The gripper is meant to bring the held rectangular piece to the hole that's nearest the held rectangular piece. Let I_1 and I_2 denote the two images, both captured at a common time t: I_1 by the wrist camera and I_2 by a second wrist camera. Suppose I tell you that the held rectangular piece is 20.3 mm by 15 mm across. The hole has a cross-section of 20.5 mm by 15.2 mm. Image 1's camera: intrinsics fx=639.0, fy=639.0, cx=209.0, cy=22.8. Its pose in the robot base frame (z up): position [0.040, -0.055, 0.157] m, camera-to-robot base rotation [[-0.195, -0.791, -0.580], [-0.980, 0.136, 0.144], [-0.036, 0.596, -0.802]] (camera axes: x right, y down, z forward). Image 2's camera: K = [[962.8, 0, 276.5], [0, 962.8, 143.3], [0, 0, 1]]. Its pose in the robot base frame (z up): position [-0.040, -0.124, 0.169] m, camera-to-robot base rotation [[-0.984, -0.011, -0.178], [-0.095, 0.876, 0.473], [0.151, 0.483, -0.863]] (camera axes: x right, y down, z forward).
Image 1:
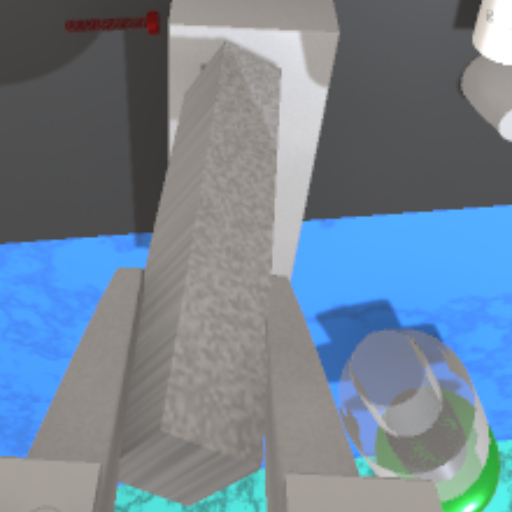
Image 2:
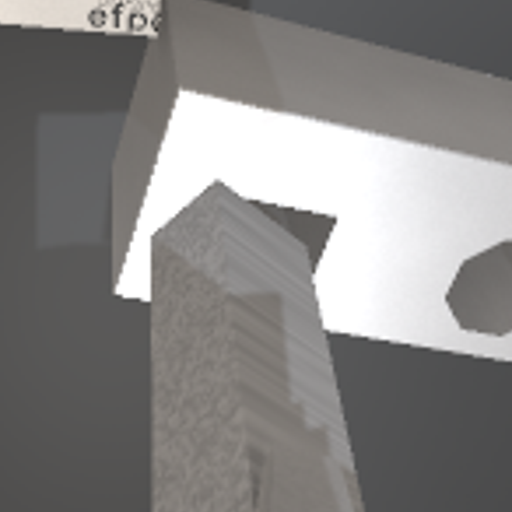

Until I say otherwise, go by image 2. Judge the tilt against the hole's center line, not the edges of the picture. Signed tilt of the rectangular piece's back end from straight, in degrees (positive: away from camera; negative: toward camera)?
+4°
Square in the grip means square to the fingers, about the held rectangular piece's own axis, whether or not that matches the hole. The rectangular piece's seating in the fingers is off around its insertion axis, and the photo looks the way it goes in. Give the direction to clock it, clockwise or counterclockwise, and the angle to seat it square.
counterclockwise, 27°
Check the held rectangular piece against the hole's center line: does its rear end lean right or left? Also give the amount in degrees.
3° left
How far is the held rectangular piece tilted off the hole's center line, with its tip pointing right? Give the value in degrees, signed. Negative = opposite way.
3
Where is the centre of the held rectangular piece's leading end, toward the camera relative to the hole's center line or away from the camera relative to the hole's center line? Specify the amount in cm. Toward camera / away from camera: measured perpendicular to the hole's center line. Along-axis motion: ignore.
0.27 cm toward
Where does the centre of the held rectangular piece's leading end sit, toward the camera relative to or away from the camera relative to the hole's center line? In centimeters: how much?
0.27 cm toward
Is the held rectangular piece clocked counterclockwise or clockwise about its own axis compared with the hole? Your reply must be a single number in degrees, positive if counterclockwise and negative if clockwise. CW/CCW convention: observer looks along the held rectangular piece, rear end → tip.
-27
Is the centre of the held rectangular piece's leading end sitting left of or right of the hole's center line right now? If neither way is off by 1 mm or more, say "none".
left
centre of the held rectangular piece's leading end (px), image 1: (231,81)
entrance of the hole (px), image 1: (230,97)
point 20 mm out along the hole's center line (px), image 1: (230,159)
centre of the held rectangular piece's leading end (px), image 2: (229,241)
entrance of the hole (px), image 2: (264,243)
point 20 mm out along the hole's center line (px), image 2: (283,322)
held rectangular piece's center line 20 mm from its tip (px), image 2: (240,330)
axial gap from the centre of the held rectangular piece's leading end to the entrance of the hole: 0.11 cm
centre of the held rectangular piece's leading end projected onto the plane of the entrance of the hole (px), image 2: (228,237)
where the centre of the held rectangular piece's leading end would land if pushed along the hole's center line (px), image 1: (231,78)
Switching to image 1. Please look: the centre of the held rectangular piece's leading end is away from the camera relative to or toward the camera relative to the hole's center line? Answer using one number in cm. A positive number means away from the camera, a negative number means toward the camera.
-0.60
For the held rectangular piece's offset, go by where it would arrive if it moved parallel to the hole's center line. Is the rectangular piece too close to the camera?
Yes.
